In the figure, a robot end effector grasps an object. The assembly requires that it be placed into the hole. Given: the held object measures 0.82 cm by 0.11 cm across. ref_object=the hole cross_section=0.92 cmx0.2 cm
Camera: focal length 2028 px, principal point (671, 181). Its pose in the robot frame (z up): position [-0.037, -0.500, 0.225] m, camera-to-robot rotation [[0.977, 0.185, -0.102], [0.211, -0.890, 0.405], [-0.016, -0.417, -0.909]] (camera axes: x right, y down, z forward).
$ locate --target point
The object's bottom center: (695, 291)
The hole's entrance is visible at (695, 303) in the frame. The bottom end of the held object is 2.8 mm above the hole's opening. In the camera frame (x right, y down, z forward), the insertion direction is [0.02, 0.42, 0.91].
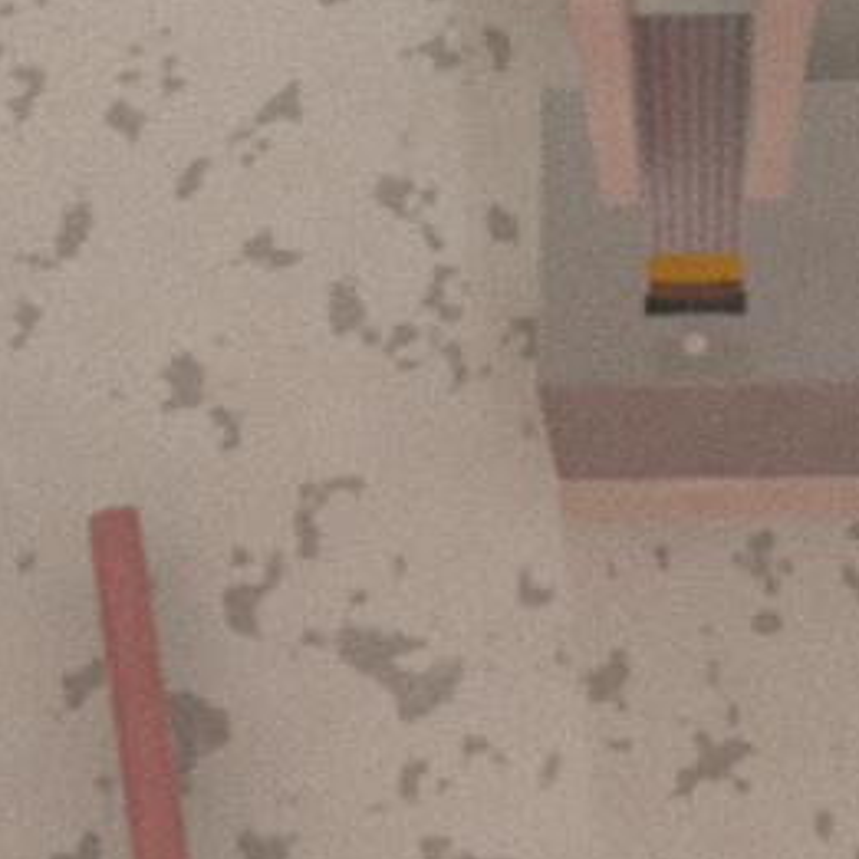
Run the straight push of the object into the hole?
Yes. It's lined up and straight, so guide it straight in.

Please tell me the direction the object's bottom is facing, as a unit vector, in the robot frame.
[0.00, 0.00, -1.00]

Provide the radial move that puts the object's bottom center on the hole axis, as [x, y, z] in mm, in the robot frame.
[0.0, 0.0, 0.0]

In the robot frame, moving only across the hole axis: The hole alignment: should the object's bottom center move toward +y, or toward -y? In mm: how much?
0 mm
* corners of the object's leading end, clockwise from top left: (649, 287), (740, 285), (741, 296), (649, 298)
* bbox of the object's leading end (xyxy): [649, 285, 741, 298]
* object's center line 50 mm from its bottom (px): (691, 20)
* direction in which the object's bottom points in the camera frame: [0.02, 0.42, 0.91]
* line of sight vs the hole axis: 21 degrees
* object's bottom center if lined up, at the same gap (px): (695, 291)
